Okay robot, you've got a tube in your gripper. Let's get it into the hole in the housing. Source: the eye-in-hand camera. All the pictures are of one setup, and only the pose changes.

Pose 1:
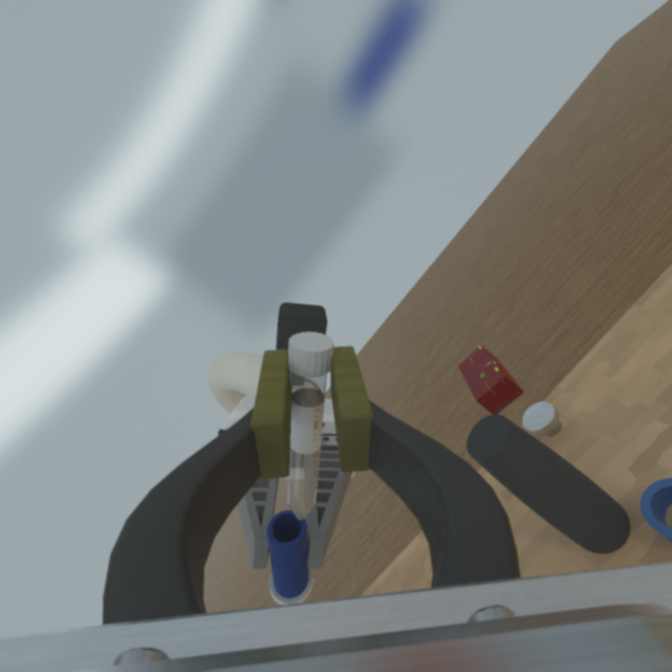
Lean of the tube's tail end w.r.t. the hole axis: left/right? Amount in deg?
Right, 5°
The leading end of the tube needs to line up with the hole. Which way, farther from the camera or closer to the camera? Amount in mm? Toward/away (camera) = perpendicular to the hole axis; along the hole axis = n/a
Closer, 1.8 mm
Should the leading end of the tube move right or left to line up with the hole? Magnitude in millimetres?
Left, 5.1 mm
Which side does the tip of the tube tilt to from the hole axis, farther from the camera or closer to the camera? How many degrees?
Closer, 2°

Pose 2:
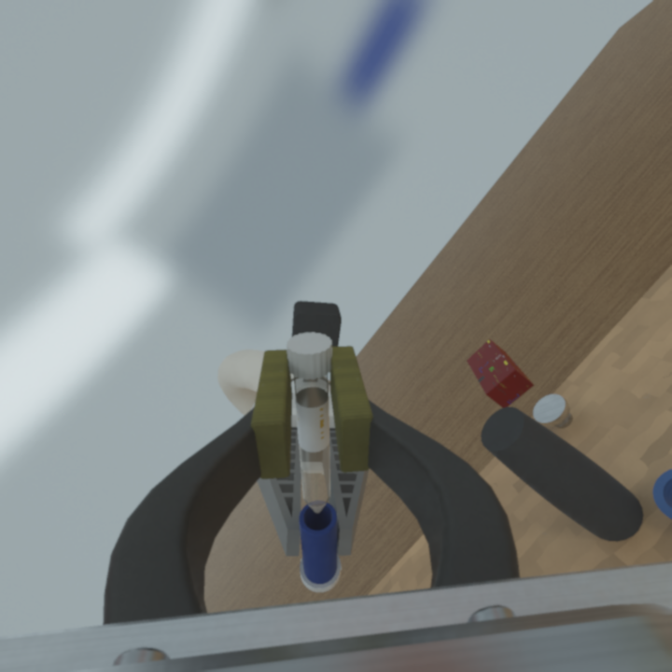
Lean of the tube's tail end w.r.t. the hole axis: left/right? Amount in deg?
0°
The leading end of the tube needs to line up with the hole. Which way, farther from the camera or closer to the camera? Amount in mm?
0.0 mm
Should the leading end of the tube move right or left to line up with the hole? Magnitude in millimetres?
0.0 mm
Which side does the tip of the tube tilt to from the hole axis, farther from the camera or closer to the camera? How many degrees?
0°

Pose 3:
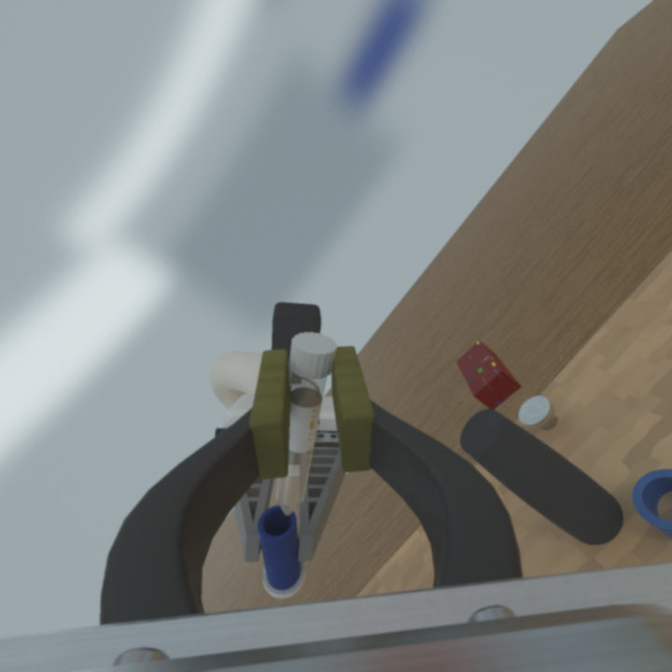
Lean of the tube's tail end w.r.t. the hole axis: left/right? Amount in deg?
Right, 10°
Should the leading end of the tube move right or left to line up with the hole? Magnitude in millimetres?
Left, 4.1 mm

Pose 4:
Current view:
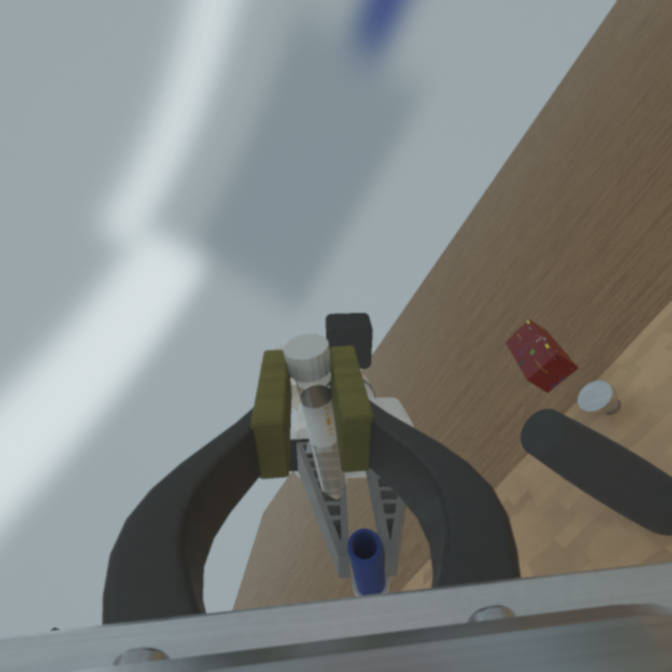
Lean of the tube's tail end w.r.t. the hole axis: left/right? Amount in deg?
Right, 1°
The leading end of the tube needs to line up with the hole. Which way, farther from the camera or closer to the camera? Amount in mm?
Closer, 5.5 mm
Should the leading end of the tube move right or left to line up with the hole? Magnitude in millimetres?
Right, 6.9 mm
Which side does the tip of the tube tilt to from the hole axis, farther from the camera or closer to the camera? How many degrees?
Farther, 1°

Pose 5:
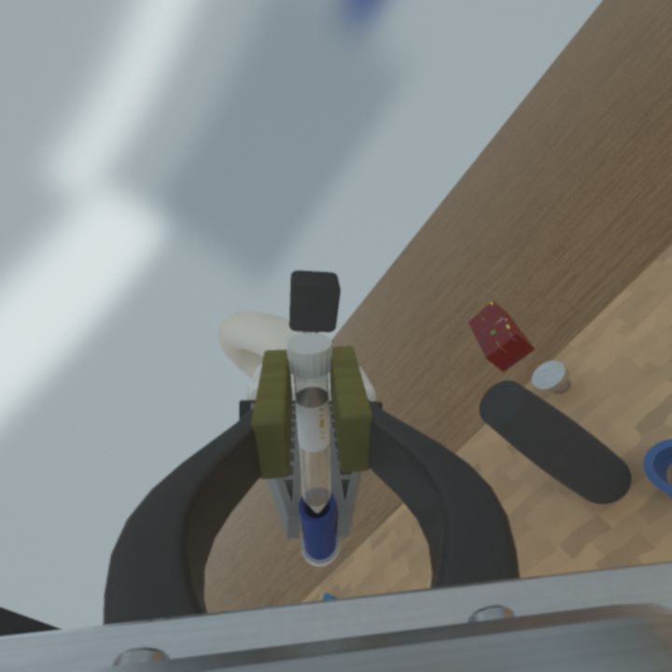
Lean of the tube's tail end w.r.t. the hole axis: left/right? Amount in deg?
Right, 1°
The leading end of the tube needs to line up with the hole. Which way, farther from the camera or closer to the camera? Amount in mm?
Farther, 4.0 mm
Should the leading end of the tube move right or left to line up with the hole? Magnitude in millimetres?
0.0 mm
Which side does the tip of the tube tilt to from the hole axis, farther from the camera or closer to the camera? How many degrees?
Closer, 8°

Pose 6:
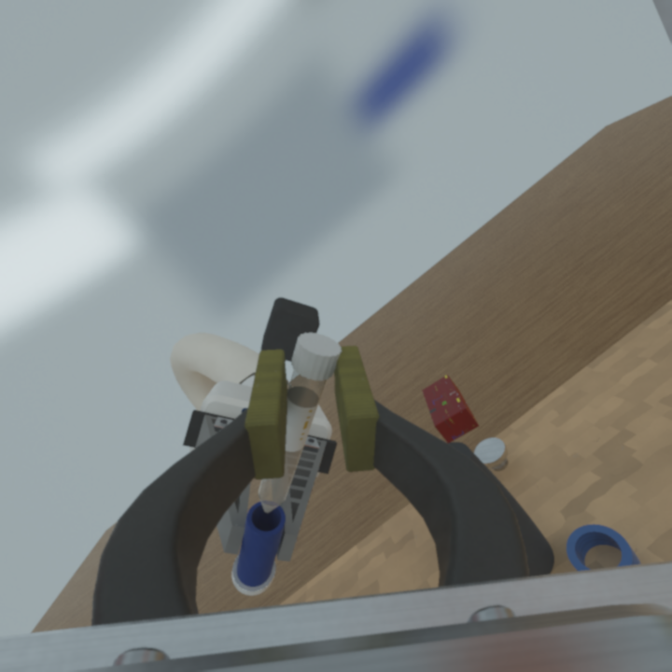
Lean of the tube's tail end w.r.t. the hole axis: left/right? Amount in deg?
Right, 3°
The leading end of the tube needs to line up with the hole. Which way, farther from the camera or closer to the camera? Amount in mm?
Closer, 0.3 mm
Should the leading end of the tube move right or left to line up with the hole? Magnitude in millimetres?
Right, 0.3 mm
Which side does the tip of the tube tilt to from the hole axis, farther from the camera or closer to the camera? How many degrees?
0°

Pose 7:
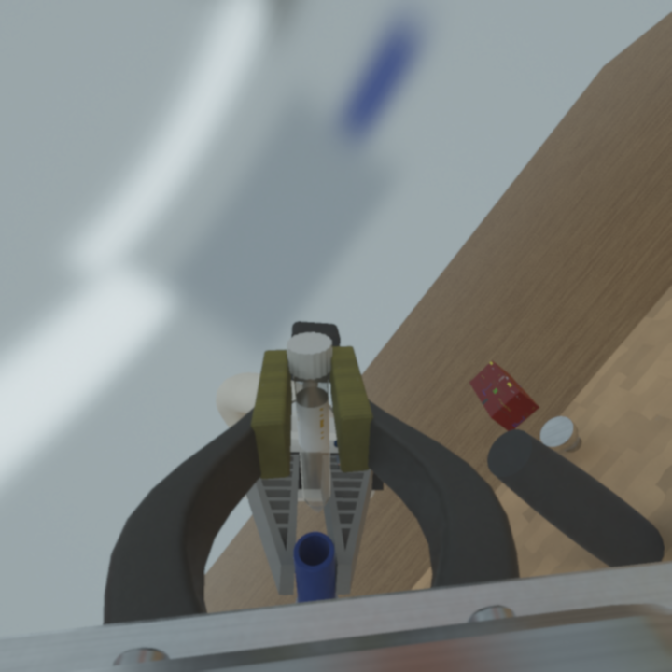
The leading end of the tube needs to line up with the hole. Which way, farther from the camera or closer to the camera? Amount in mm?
Closer, 11.2 mm
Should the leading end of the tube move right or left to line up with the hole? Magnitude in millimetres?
Left, 2.0 mm
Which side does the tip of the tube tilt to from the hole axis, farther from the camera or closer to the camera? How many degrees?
Farther, 4°

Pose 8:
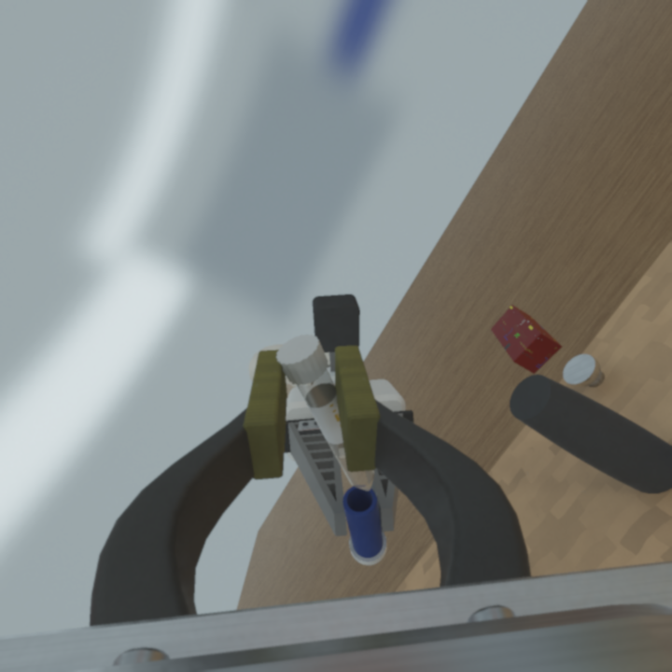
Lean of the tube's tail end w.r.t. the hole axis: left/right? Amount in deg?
Left, 10°
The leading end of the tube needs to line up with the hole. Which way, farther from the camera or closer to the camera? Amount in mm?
Farther, 4.1 mm
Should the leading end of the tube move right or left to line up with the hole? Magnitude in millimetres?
Left, 3.9 mm
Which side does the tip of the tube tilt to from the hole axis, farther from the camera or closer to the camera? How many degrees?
Farther, 3°
